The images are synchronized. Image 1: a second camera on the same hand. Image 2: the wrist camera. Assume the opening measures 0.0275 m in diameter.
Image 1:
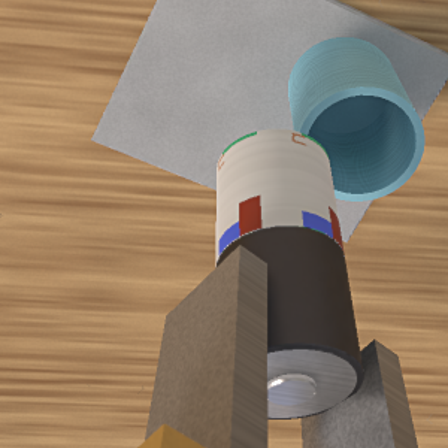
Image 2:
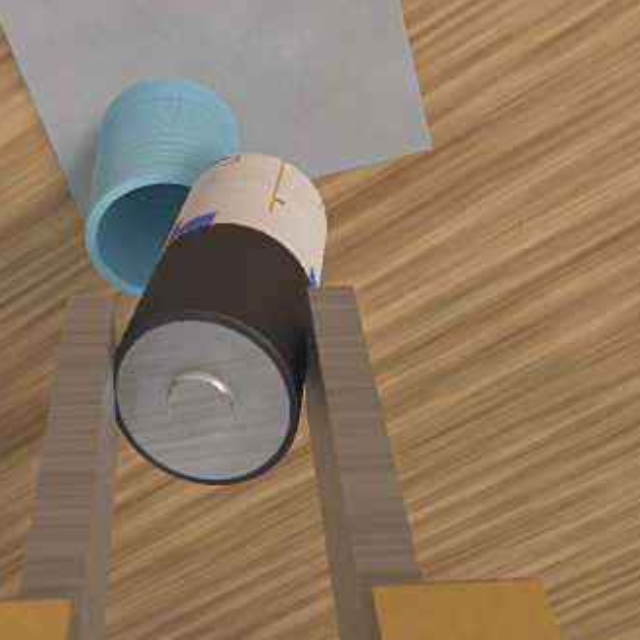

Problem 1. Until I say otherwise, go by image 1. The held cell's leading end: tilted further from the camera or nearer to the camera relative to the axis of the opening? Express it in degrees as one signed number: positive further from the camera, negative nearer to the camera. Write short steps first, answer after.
Leading end at [273, 168]
50 mm back along its center line: [290, 385]
If it were straight, that would be at [287, 326]
The difference has a component of 69.2 px further from the camera
At about 4.69 px/mm, that's 69.2 / 4.69 = 14.8 mm
Its tail end leans asin(14.8 / 50) = 17° that way, so its leading end points nearer to the camera
Final answer: -17
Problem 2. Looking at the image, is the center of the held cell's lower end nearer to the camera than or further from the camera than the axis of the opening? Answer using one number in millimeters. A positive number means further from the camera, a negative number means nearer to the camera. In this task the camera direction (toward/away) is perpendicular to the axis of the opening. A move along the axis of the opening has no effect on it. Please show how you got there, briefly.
Image 1: leading end at [273, 168], opening at [361, 145]
Image 2: leading end at [256, 218], opening at [165, 238]
Let g be the gap along the axis, d the offset away from image 1's camera, and s the offset to the right in image 1
s ≈ -21.6 mm
In image 1 it looks -1.3 mm out along the axis: 0.51 g + 0.86 d + 0.1 s = -1.3
In image 2 it looks -3.8 mm out along the axis: 0.66 g - 0.41 d + 0.62 s = -3.8
Solving: g = 11.1 mm, d = -5.6 mm
Final answer: -5.6
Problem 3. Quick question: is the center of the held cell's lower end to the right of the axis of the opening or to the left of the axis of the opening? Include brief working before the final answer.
Leading end at [273, 168], opening at [361, 145]
Gap along the axis ≈ 11.2 mm
Pushed straight in, it lands at [271, 144]
Its miss has a component of 87.8 px to the left
Scale that way ≈ 4.07 px/mm
Offset = 87.8 / 4.07 = 21.6 mm
Final answer: Left
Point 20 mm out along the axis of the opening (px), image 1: [375, 190]
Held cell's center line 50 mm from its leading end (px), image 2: [201, 401]
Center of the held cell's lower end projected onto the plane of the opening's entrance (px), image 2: [252, 179]
